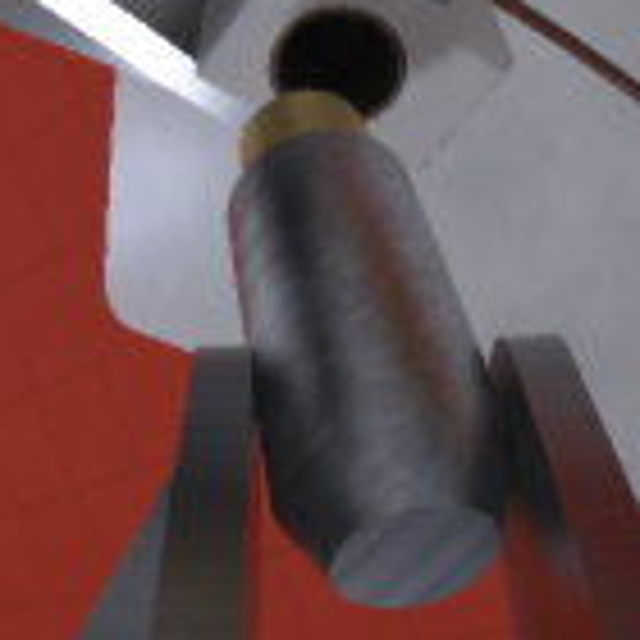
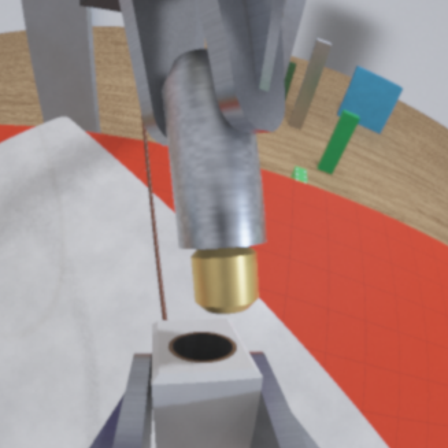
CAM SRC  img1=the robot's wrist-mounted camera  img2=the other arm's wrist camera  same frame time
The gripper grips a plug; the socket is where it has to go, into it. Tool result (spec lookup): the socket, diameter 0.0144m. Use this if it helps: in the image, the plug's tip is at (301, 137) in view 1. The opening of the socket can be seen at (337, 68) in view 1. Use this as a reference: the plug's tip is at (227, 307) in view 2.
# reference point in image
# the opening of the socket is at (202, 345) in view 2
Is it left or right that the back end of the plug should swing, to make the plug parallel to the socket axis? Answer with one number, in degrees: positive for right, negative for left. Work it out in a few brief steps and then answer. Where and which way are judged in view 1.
Tip at (301, 137)
50 mm back along its center line: (399, 495)
If it were straight, that would be at (316, 505)
The difference has a component of 83.4 px right
At about 13.72 px/mm, that's 83.4 / 13.72 = 6.1 mm
Its back end leans asin(6.1 / 50) = 7° that way, so its tip points left
So: -7

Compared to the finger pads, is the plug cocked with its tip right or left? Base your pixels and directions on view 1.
left

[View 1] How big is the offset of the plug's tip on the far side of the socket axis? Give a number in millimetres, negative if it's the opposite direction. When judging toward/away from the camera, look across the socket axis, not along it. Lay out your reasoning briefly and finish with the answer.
View 1: tip at (301, 137), socket at (337, 68)
View 2: tip at (227, 307), socket at (202, 345)
Let g be the gap along the axis, d the offset away from view 1's camera, and s the offset to the right in view 1
s ≈ -4.7 mm
In view 1 it looks 7.0 mm out along the axis: 0.48 g + 0.87 d + 0.03 s = 7.0
In view 2 it looks 8.5 mm out along the axis: 0.89 g + 0.34 d + 0.31 s = 8.5
Solving: g = 10.2 mm, d = 2.6 mm
So: +2.6

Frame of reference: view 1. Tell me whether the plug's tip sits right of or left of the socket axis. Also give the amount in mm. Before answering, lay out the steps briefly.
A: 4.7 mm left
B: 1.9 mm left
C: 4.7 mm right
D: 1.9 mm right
Tip at (301, 137), socket at (337, 68)
Gap along the axis ≈ 10.2 mm
Pushed straight in, it lands at (299, 90)
Its miss has a component of 40.3 px left
Scale that way ≈ 8.53 px/mm
Offset = 40.3 / 8.53 = 4.7 mm
So: A
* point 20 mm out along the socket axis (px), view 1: (348, 164)
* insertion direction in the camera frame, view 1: [0.00, -0.54, 0.84]
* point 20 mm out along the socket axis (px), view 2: (204, 262)
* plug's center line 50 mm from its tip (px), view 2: (204, 84)
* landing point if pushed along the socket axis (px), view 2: (224, 348)
